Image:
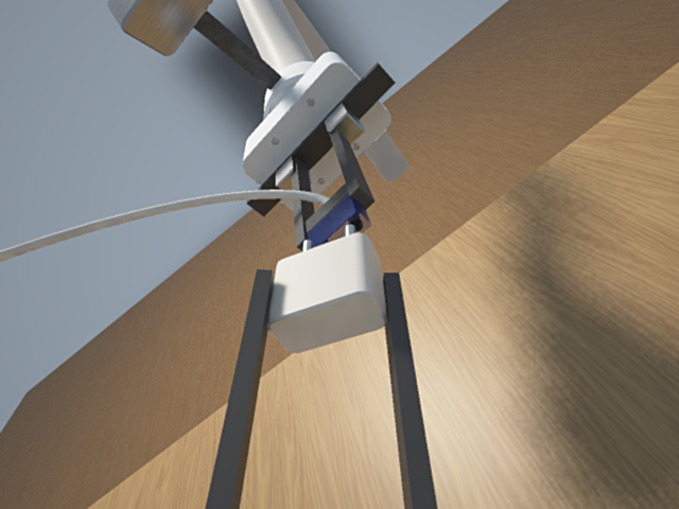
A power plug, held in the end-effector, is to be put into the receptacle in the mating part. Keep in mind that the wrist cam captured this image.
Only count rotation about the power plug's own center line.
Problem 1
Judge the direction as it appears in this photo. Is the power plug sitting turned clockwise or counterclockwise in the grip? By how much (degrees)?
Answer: counterclockwise, 26°
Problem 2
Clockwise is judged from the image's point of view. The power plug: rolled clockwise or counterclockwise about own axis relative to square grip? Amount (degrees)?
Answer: counterclockwise, 26°
